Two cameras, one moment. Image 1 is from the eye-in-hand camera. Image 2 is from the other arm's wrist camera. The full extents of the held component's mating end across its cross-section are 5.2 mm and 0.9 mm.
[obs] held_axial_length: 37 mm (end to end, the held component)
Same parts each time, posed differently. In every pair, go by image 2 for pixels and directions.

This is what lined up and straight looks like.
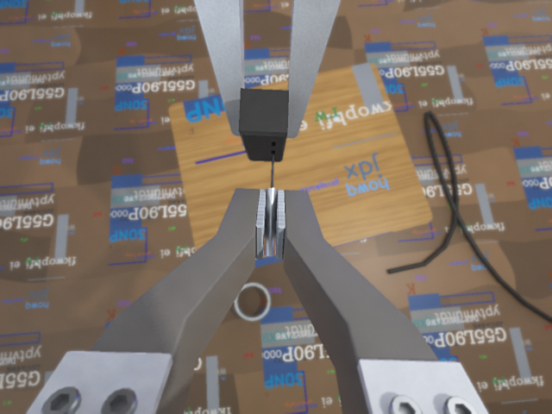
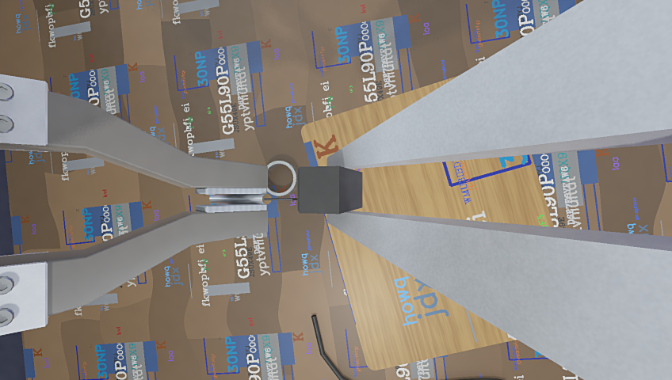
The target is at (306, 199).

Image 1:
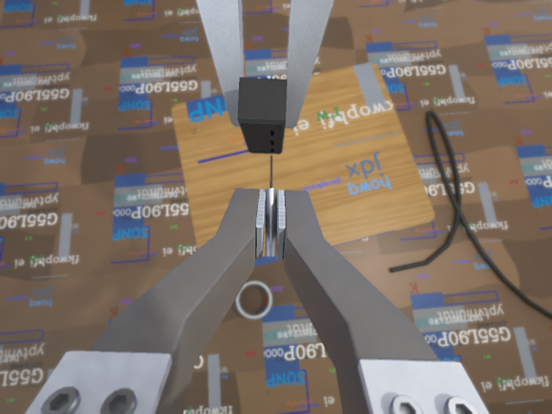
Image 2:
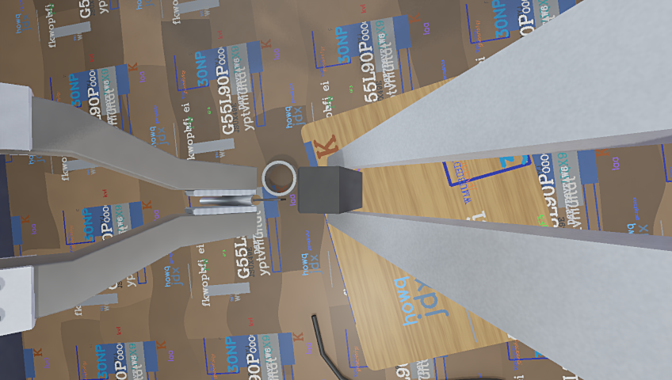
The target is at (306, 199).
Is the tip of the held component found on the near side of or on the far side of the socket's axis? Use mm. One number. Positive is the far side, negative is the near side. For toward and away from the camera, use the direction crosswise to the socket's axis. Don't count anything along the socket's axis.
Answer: -1.1
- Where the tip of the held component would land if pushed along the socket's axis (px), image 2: (305, 199)

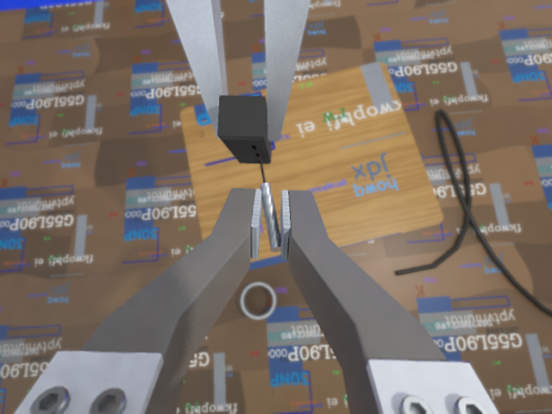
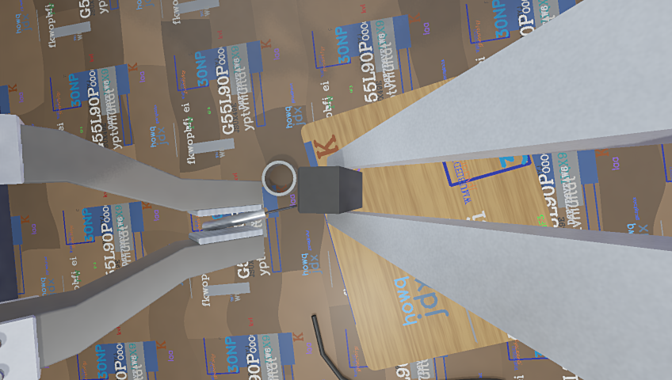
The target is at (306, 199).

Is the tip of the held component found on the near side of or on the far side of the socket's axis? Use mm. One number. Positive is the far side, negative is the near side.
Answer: 1.0
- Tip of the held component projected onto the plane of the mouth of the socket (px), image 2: (307, 205)

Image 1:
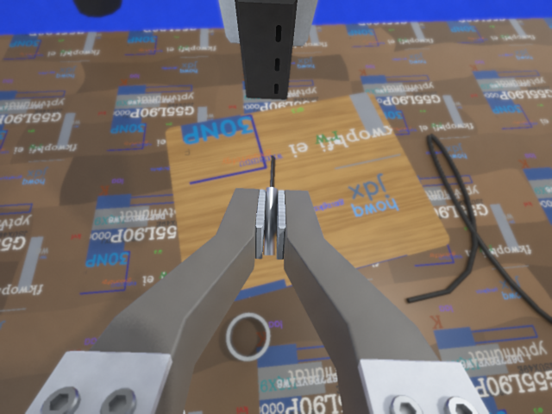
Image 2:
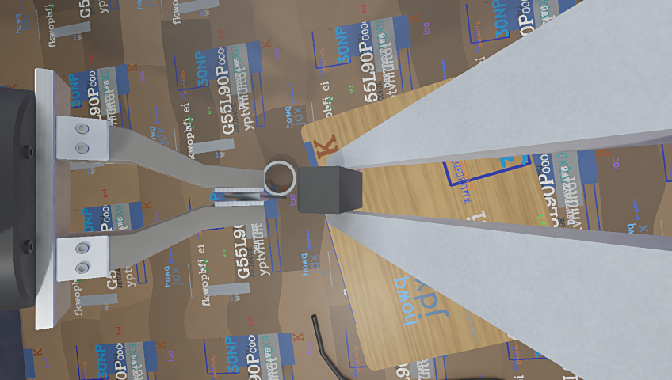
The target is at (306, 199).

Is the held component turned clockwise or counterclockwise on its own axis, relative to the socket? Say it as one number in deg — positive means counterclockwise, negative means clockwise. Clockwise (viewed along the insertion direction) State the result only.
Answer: 11.4

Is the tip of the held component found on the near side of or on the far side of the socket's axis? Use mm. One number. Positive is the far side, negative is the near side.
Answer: 31.8
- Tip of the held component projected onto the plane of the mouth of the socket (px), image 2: (330, 197)

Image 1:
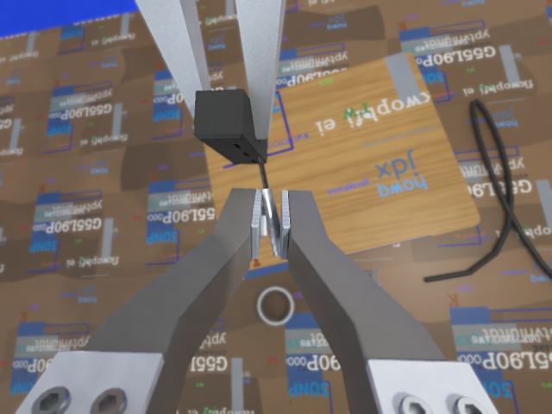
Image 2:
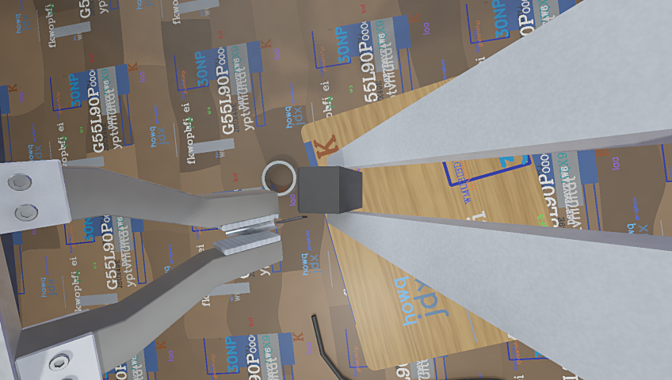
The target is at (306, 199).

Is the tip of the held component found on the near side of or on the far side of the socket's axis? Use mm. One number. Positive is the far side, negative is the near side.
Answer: 5.8
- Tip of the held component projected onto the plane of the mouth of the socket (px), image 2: (311, 216)
